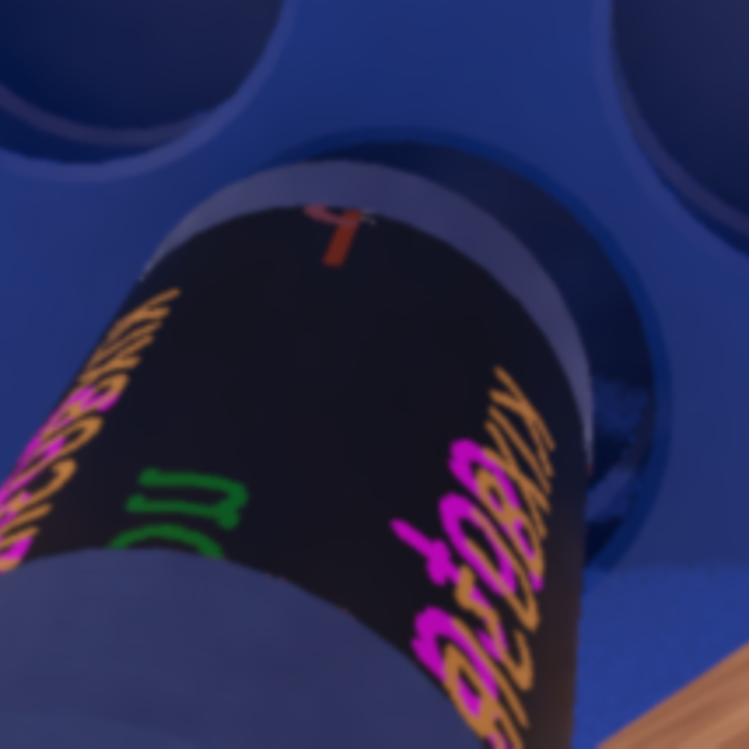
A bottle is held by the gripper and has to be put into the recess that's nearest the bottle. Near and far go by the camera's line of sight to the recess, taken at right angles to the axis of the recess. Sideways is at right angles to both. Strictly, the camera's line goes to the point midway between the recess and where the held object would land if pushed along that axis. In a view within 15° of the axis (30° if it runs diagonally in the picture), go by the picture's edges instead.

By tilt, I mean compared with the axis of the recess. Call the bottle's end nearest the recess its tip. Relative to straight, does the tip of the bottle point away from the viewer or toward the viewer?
toward

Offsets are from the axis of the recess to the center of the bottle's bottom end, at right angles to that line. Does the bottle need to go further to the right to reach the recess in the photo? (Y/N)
Y

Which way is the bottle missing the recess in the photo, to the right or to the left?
It's missing it to the left.
